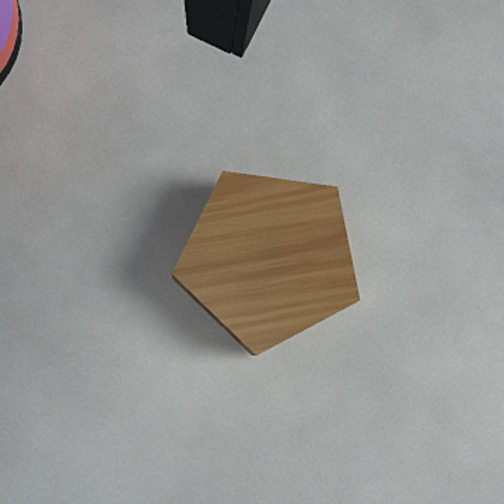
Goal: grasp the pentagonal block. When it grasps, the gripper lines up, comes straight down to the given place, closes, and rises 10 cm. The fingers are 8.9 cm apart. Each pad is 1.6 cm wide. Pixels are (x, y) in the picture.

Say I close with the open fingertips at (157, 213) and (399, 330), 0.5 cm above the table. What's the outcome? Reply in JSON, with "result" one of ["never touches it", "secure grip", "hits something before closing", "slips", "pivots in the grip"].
{"result": "secure grip"}
